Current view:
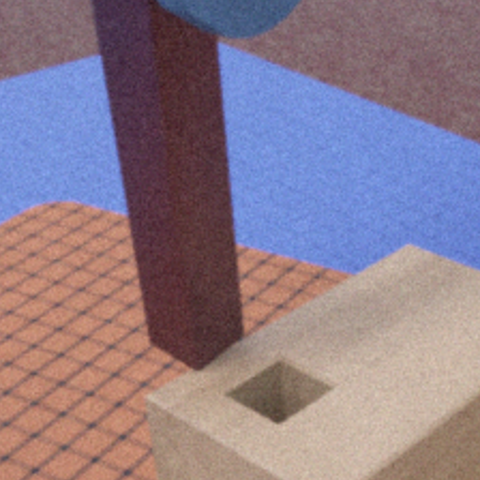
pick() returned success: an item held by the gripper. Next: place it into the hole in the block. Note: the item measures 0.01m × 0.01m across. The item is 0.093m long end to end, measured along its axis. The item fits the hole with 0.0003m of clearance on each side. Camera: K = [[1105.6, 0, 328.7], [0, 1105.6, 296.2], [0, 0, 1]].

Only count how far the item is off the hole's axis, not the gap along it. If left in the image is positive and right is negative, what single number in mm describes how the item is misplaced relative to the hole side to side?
+10.5 mm
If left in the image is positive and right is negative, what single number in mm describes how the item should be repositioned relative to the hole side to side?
-10.5 mm
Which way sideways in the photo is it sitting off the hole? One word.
left
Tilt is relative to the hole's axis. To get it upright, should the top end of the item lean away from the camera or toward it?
away
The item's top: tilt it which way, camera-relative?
Away from the camera.
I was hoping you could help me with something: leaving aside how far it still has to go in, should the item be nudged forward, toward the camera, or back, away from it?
forward
